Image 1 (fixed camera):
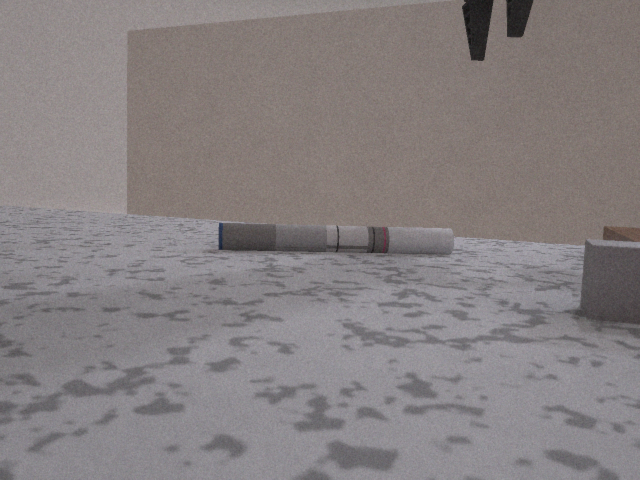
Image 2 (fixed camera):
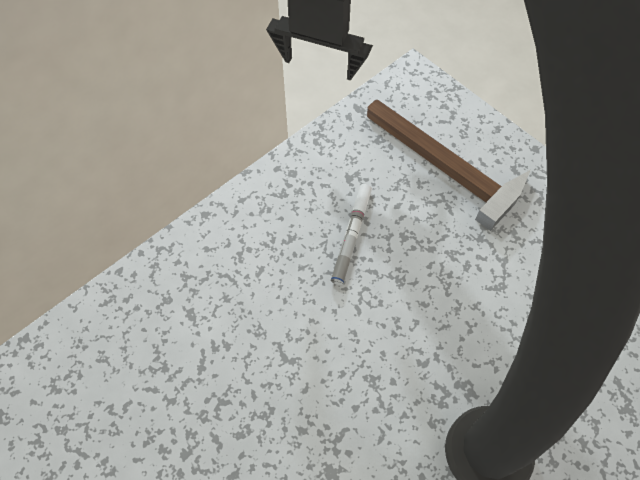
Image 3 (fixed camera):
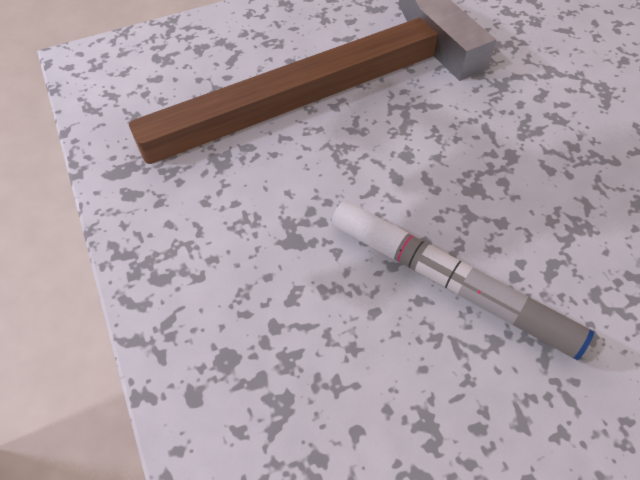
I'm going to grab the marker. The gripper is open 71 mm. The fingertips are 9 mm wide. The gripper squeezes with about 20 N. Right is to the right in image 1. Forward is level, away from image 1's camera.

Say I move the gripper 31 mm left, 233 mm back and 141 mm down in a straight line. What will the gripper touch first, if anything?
The hammer
